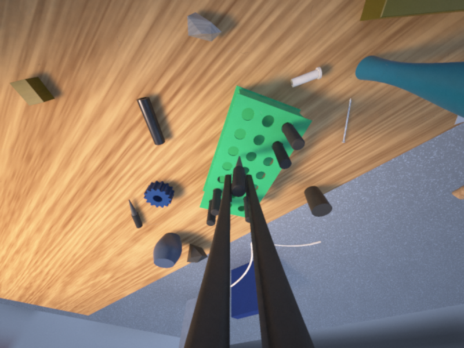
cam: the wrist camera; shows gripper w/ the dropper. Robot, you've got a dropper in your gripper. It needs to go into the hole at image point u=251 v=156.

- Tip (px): (239, 156)
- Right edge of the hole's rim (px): (256, 155)
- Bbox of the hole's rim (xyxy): [245, 151, 256, 161]
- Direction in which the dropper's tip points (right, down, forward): [0.05, -0.47, 0.88]
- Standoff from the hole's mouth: 0 mm
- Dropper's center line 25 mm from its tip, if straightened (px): (240, 170)
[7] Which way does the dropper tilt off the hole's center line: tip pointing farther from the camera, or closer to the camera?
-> Farther
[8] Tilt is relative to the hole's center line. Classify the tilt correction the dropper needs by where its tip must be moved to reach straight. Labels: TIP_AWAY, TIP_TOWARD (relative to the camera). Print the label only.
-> TIP_TOWARD
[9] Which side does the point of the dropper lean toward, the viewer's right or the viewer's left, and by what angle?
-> The viewer's right, 2°
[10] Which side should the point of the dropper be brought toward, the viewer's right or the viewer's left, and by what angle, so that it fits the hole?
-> The viewer's left, 2°
